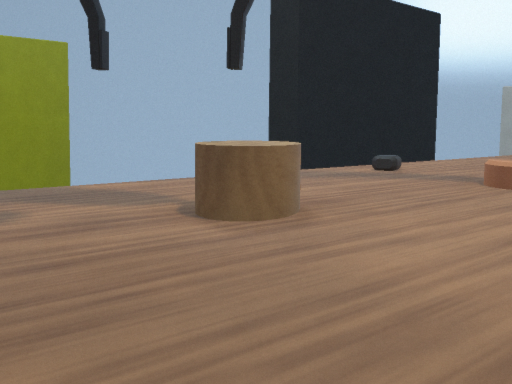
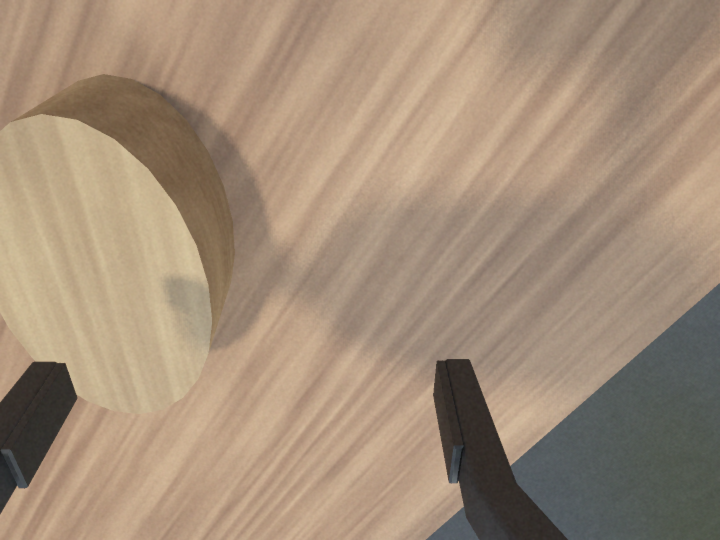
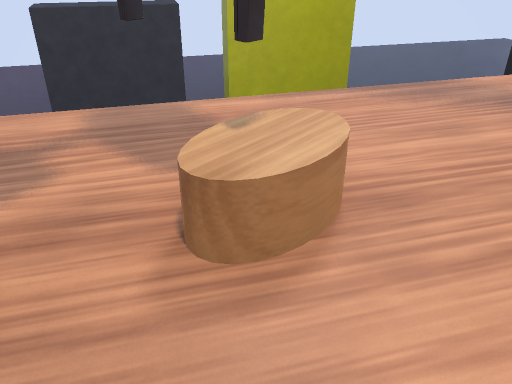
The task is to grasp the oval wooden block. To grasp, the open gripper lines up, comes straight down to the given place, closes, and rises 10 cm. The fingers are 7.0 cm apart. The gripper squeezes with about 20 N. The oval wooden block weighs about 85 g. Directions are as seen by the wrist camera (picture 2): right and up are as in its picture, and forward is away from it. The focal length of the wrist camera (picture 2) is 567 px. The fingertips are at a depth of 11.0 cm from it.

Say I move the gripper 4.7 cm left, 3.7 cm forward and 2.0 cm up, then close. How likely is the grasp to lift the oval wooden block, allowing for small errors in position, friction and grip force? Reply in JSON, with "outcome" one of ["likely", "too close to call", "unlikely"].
{"outcome": "likely"}
